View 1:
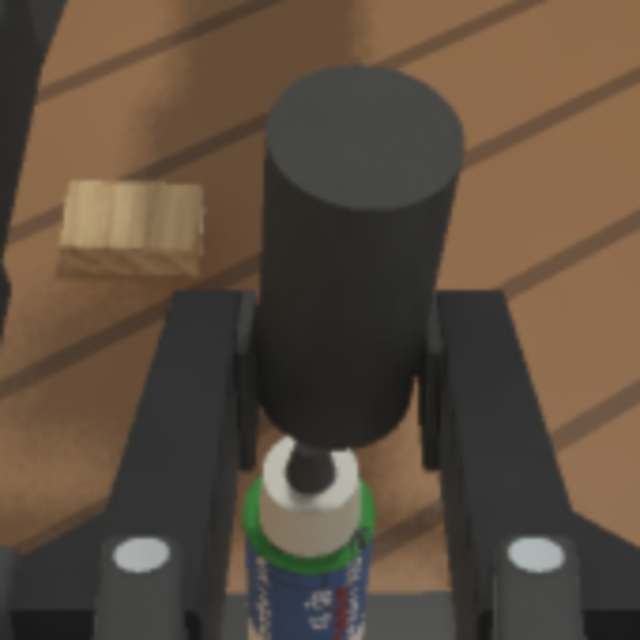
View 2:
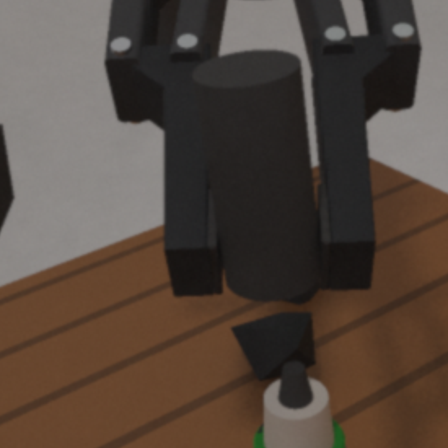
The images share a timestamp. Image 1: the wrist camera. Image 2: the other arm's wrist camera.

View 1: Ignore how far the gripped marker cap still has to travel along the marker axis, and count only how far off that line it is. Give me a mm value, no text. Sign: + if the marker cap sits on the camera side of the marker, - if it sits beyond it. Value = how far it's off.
3.8
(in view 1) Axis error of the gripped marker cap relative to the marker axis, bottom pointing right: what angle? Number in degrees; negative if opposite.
-2.3
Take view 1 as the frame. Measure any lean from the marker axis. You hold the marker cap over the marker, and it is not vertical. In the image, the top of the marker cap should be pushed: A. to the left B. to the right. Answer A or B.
A
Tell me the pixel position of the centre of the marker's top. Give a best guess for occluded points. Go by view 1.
[311, 444]
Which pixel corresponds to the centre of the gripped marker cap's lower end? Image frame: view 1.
[334, 385]
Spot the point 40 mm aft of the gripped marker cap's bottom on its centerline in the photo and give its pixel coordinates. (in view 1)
[362, 158]
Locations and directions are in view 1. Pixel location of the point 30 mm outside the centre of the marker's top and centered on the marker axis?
[315, 311]
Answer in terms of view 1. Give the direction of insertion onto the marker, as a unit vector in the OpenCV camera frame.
[-0.03, 0.57, 0.82]
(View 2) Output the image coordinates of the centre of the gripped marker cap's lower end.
[273, 274]
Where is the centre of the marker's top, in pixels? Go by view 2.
[293, 368]
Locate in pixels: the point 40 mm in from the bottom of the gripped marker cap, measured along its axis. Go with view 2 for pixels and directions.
[248, 85]
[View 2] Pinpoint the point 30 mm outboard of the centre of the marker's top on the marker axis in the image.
[283, 241]
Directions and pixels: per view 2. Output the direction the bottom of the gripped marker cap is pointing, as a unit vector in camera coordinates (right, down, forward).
[0.13, 0.89, 0.44]
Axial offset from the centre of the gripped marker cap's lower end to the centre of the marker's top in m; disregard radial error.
0.0203 m
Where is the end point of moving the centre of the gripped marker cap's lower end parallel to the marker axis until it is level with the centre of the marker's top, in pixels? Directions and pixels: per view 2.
[280, 356]
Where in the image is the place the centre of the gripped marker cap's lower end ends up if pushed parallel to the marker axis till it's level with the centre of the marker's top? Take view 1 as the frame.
[329, 469]
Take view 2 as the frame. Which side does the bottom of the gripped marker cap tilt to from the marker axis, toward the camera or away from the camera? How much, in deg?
0.0 degrees
